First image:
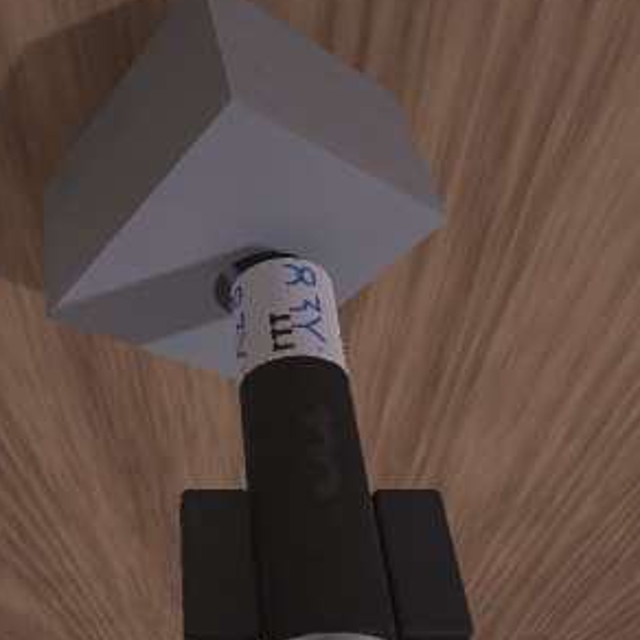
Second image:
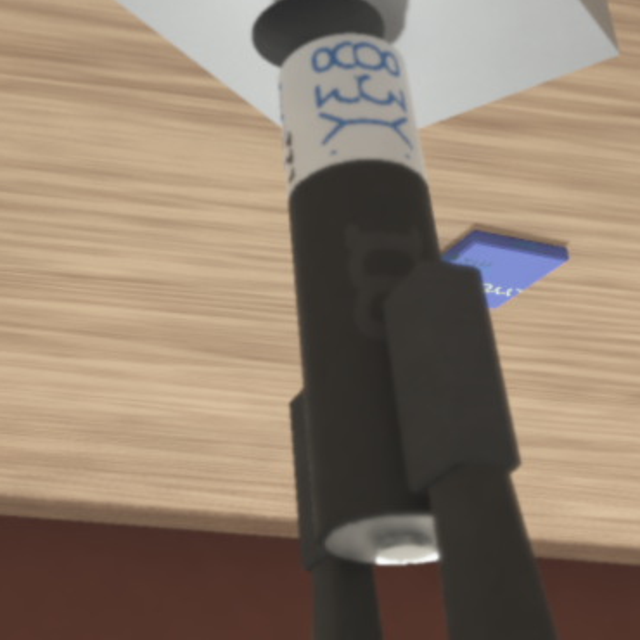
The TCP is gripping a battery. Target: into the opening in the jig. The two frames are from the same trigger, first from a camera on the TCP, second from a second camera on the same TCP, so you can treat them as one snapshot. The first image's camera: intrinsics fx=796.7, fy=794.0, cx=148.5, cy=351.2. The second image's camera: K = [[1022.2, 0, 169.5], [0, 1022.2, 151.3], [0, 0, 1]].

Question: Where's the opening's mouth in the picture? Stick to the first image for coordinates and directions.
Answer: (263, 285)
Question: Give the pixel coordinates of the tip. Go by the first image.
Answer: (280, 290)
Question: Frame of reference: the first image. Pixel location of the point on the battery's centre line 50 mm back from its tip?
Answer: (314, 547)
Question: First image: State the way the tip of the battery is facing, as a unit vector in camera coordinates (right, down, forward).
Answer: [0.00, -0.80, 0.60]
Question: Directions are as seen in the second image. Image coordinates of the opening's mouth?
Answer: (317, 34)
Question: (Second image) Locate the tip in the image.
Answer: (341, 76)
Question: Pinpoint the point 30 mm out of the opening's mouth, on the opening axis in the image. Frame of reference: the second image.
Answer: (326, 217)
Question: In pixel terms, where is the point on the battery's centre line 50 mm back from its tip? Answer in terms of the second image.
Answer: (385, 406)
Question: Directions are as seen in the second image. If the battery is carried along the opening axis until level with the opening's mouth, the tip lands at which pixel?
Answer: (339, 48)
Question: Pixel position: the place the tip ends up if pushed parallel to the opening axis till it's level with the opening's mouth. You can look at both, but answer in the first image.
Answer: (275, 270)
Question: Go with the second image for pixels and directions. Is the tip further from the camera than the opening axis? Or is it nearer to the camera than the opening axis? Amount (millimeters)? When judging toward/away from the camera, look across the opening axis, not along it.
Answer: Further, 4 mm
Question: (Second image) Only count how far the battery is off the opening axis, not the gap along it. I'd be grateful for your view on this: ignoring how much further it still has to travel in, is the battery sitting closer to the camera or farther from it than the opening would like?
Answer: farther
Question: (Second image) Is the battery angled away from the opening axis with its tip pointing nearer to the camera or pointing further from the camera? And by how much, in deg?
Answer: Further, 4°
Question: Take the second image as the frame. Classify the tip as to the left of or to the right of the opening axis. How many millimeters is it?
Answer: Right, 3 mm
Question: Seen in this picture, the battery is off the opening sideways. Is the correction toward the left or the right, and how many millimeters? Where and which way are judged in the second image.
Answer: Toward the left, 3 mm
